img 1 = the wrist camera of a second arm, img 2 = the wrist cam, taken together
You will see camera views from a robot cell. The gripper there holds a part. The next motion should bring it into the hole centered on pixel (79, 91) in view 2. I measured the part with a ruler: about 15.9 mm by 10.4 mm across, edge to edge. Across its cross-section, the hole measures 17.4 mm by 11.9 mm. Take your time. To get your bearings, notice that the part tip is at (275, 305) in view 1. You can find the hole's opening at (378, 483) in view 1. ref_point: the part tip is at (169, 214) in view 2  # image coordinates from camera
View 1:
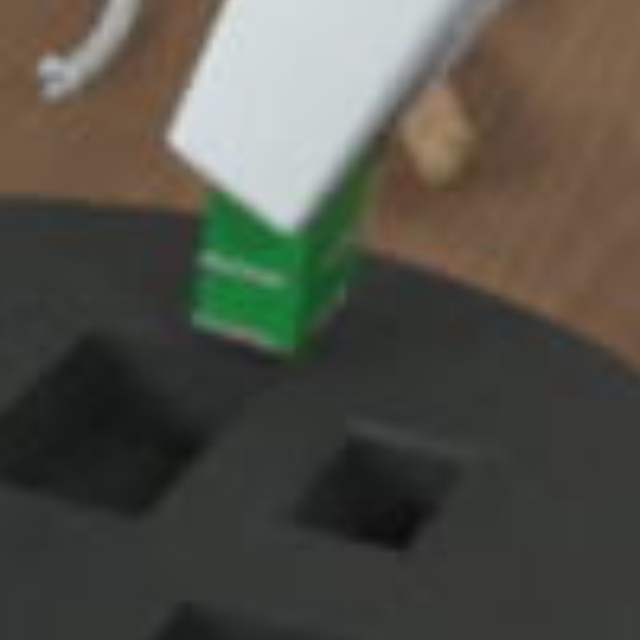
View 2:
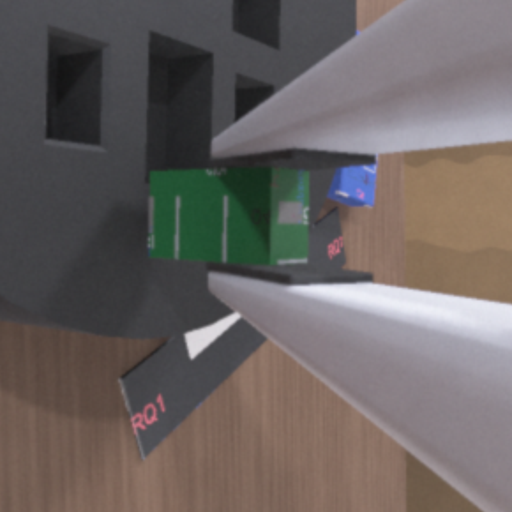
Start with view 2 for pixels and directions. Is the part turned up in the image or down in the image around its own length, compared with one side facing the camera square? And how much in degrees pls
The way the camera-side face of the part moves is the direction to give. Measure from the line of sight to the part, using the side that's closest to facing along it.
0°

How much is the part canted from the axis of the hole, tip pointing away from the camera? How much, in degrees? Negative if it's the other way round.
6

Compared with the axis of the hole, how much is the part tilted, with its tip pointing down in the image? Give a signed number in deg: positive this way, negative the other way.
1

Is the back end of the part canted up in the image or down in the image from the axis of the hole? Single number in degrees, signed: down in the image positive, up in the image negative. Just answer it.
-1

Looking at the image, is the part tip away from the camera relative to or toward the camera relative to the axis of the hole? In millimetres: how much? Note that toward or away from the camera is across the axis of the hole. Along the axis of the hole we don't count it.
away, 16.7 mm

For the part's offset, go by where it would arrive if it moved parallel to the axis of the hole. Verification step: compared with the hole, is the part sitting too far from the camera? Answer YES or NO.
YES
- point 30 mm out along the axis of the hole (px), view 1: (397, 183)
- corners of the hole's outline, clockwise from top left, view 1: (352, 424), (470, 452), (406, 547), (281, 515)
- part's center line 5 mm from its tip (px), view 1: (281, 262)
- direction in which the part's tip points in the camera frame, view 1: [-0.16, 0.82, 0.55]
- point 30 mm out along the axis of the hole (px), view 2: (221, 77)
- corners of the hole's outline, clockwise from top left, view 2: (52, 32), (106, 48), (104, 146), (49, 138)
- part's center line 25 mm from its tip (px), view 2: (272, 216)
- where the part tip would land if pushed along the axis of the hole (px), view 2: (153, 214)
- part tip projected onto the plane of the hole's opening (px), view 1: (274, 340)
